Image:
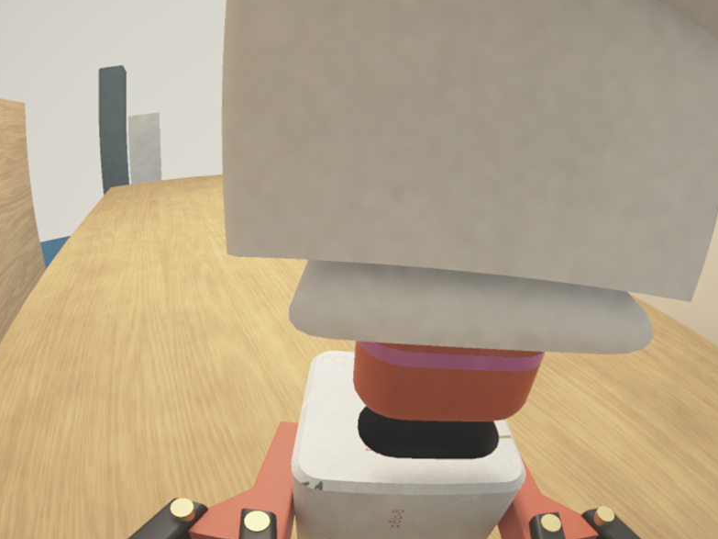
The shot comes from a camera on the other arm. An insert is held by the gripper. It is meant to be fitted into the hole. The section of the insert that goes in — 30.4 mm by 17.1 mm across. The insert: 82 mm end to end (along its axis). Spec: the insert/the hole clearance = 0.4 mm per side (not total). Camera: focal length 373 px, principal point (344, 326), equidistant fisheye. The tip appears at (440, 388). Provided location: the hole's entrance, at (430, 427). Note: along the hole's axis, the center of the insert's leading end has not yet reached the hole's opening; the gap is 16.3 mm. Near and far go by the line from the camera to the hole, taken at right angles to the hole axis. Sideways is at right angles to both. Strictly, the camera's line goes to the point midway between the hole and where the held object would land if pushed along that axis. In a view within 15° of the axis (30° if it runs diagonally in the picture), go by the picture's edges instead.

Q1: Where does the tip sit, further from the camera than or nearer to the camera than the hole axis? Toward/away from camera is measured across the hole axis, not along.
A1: nearer

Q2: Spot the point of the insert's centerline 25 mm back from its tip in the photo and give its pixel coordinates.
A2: (470, 247)

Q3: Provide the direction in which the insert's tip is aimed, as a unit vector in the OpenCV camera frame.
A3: [-0.05, 0.87, 0.49]

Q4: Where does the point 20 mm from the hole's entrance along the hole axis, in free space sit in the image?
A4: (450, 349)

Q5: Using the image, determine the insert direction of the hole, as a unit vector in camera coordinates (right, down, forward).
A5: [-0.06, 0.87, 0.49]

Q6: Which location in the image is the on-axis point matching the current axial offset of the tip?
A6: (446, 365)

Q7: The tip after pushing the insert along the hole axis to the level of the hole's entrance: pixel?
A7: (423, 451)
